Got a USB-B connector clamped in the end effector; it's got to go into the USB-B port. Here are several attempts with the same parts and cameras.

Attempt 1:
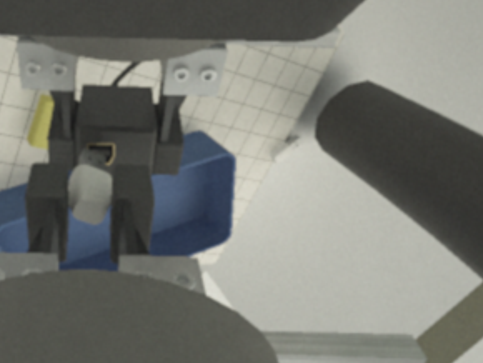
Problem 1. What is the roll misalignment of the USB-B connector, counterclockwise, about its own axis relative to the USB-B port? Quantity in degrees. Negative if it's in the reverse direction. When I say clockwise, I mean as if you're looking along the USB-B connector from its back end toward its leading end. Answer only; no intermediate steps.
-22.7

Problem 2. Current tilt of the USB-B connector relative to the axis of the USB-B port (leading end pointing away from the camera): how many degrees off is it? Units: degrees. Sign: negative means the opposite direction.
3.0

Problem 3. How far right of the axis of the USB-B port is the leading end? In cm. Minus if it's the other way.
-0.32

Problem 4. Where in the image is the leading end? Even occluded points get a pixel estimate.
[90, 160]

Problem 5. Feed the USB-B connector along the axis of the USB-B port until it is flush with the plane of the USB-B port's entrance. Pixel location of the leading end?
[91, 153]

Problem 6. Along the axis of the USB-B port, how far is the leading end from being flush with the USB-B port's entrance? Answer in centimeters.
0.43 cm

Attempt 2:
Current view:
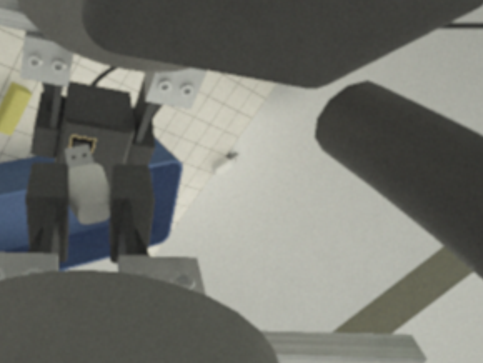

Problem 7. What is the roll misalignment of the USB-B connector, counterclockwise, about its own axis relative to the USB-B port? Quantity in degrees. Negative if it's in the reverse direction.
17.4

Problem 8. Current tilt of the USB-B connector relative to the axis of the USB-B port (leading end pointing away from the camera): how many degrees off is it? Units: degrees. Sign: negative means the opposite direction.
-2.4

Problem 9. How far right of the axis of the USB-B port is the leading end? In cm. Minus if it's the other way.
-0.13

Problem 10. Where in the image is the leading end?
[77, 154]

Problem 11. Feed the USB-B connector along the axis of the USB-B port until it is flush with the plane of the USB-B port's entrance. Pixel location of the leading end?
[79, 124]

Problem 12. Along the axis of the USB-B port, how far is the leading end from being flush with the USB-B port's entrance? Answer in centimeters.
2.03 cm
